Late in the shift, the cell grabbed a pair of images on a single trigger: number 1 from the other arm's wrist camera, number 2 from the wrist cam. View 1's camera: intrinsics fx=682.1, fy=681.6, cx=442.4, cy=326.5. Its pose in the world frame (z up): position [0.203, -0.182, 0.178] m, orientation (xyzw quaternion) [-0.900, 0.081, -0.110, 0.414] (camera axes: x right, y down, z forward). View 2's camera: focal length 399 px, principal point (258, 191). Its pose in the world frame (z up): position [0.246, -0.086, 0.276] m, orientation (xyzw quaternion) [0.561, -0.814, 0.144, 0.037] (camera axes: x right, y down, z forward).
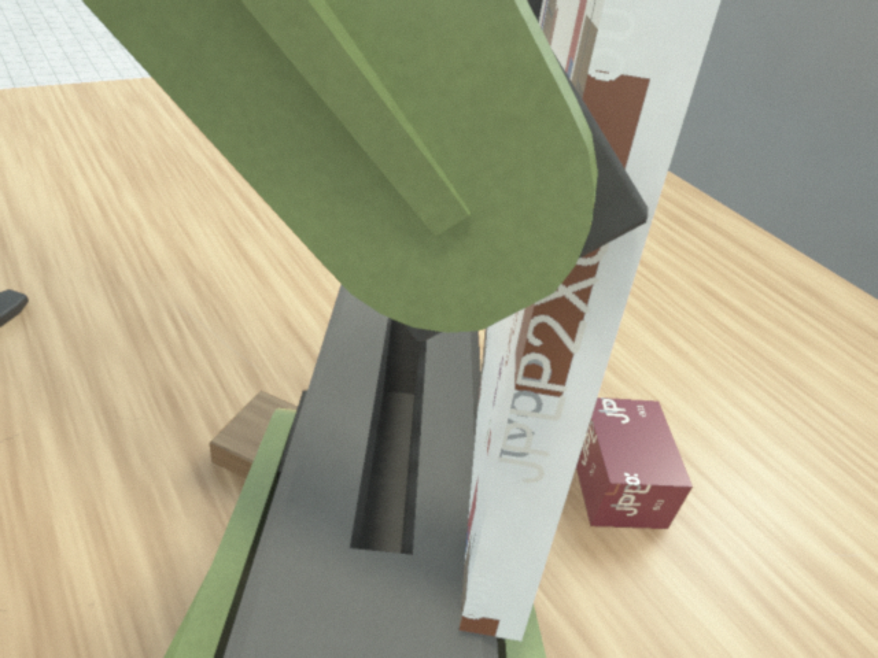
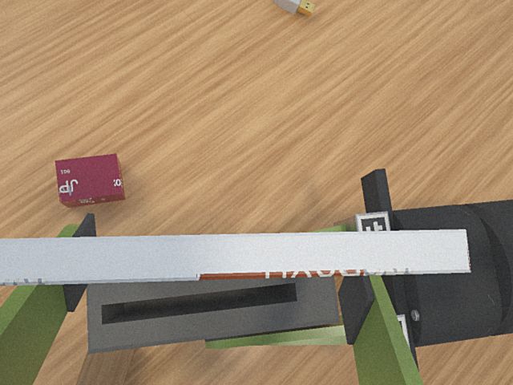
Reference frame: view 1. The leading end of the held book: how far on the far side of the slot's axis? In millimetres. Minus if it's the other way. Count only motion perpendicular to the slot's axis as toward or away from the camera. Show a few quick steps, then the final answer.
Leading end at (498, 413), slot at (403, 364)
Gap along the axis ≈ 0.7 mm
Pushed straight in, it lands at (498, 416)
Its miss has a component of 34.9 px closer to the camera
Scale that way ≈ 3.38 px/mm
Offset = 34.9 / 3.38 = 10.3 mm
=> -10.3
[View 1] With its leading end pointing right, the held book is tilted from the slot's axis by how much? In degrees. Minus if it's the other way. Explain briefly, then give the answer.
Leading end at (498, 413)
50 mm back along its center line: (566, 108)
If it were straight, that would be at (566, 108)
The difference has a component of 0.0 px right
At about 7.79 px/mm, that's 0.0 / 7.79 = 0.0 mm
Its rear end leans asin(0.0 / 50) = 0° that way
=> 0
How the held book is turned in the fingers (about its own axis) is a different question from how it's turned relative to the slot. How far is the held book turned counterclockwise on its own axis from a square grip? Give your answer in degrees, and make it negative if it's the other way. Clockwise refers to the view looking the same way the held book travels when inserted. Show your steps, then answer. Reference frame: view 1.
Across its leading end, its midline runs from (480, 410) to (517, 416)
Square in the fingers, that would run from (481, 408) to (516, 417)
So it's rolled about 9° counterclockwise
=> 9
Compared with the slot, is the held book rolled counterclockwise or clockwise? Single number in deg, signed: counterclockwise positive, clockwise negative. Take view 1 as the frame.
-5
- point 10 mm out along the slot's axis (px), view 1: (408, 317)
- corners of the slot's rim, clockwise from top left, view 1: (397, 260), (432, 265), (412, 554), (349, 548)
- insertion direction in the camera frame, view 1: [-0.13, 0.85, 0.51]
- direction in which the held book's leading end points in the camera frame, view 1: [-0.13, 0.85, 0.51]
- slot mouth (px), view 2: (201, 303)
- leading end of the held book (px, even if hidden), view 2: (224, 261)
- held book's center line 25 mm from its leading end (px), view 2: (224, 261)
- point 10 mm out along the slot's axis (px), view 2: (199, 305)
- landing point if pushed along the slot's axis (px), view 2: (224, 261)
